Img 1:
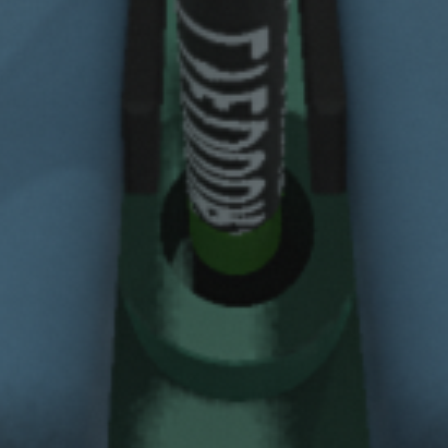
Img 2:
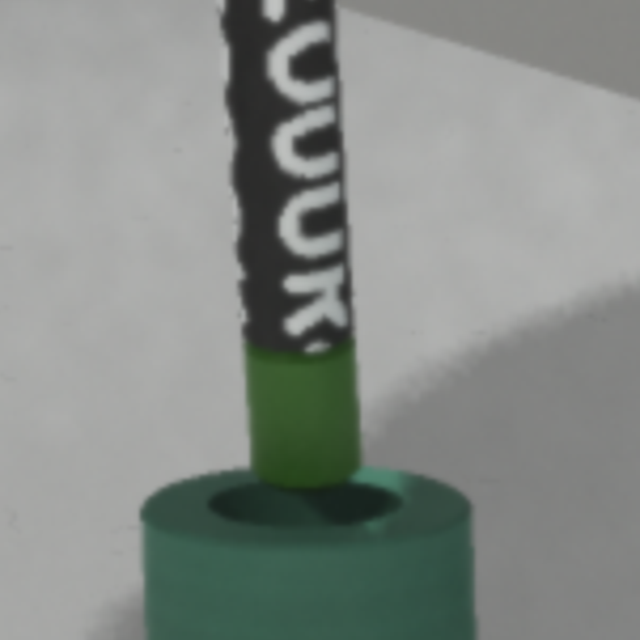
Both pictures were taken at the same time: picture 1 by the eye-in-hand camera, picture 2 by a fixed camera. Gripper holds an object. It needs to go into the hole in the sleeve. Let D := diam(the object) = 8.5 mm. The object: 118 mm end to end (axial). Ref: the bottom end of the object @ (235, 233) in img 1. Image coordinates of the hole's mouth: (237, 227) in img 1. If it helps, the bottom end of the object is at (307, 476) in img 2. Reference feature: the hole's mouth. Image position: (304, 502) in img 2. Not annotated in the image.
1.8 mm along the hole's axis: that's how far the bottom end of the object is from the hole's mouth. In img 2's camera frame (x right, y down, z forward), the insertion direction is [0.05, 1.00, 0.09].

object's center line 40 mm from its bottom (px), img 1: (232, 53)
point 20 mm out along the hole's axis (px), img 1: (236, 186)
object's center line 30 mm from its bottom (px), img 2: (283, 100)
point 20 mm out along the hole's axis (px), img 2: (295, 242)
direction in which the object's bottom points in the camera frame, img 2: [0.10, 0.96, 0.25]
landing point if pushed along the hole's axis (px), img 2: (308, 499)
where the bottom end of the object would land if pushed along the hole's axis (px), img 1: (235, 237)
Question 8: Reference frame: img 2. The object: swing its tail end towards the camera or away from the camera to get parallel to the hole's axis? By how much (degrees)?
away, 10°
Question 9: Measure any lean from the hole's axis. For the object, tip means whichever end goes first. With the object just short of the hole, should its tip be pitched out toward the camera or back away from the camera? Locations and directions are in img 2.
Out toward the camera
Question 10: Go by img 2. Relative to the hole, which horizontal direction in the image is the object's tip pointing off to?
Right
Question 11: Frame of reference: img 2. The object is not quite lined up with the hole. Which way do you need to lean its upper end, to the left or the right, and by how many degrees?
To the right, 2°
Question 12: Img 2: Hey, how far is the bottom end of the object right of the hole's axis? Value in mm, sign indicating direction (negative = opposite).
0
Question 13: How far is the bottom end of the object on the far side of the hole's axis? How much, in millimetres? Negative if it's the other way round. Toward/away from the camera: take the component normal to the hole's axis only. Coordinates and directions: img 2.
1
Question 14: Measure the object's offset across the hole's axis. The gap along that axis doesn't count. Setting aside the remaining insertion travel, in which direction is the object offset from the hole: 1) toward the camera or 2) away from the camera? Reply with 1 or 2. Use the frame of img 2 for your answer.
2
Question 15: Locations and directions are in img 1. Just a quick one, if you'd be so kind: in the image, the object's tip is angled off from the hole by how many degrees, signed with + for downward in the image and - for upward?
+10°
